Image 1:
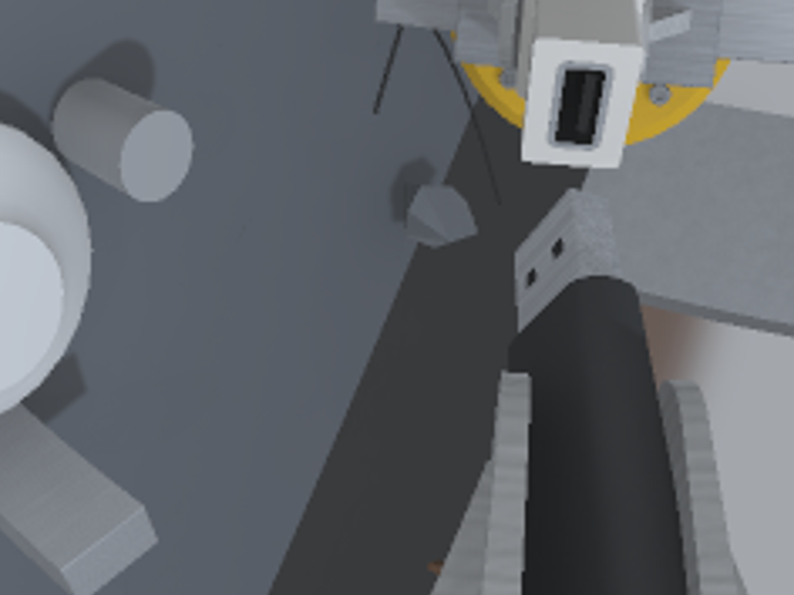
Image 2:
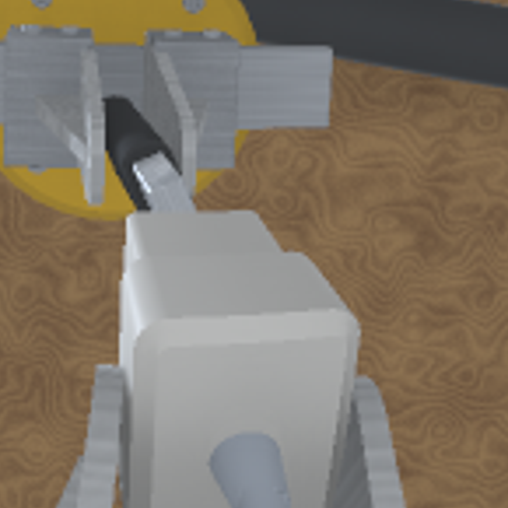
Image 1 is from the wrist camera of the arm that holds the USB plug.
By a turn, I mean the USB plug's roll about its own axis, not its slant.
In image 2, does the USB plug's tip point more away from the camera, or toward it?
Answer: Toward

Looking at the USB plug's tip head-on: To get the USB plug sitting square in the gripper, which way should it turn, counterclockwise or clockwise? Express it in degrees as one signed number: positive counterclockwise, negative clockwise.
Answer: -24
